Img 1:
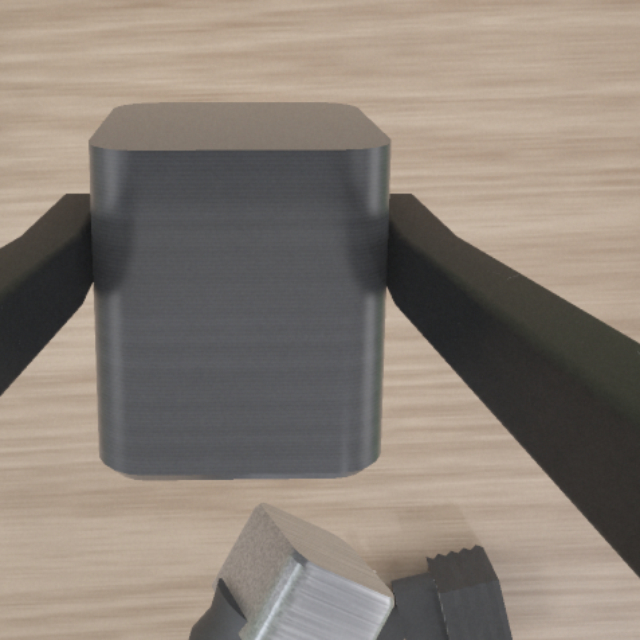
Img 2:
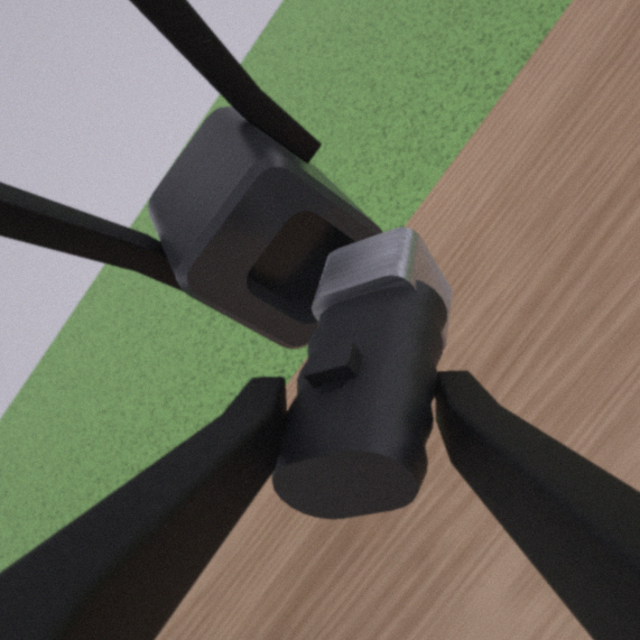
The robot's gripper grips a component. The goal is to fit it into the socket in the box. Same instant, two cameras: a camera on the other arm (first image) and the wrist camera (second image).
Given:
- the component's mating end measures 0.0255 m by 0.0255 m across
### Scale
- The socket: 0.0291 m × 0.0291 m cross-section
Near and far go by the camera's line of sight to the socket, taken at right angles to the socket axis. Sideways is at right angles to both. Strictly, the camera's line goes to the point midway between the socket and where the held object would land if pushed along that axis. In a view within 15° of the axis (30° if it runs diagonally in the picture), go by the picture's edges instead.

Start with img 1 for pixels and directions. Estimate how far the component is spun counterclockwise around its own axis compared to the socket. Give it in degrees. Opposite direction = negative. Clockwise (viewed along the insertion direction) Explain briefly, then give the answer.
Across its tip, its midline runs from (277,526) to (371,568)
Matched to the socket, that would run from (272,518) to (377,577)
So it's rolled about 17° clockwise
Answer: -17
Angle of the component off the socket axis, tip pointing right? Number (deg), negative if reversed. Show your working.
Tip at (325,548)
10 mm back along its center line: (300,594)
If it were straight, that would be at (324,593)
The difference has a component of 24.6 px left
At about 5.08 px/mm, that's 24.6 / 5.08 = 4.8 mm
Its back end leans asin(4.8 / 10) = 29° that way, so its tip points right
Answer: 29
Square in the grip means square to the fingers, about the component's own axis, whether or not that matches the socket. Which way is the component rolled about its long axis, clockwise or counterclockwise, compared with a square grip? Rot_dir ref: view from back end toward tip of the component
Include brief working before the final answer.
Across its tip, its midline runs from (277,526) to (371,568)
Square in the fingers, that would run from (295,544) to (352,551)
So it's rolled about 28° counterclockwise
Answer: counterclockwise
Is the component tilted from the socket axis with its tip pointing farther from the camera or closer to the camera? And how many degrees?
farther, 19°
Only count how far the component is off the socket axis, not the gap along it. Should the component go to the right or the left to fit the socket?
It should go to the left.
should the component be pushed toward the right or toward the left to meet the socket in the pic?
toward the left
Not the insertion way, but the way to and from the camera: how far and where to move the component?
1.6 mm closer to the camera
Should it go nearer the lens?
Yes
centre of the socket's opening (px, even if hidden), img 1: (244,395)
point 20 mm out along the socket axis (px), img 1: (243,491)
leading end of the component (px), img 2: (390,275)
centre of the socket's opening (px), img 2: (307,270)
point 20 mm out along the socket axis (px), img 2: (332,301)
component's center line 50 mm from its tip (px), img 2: (355,433)
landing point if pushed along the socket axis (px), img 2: (343,225)
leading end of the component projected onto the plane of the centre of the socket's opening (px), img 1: (328,394)
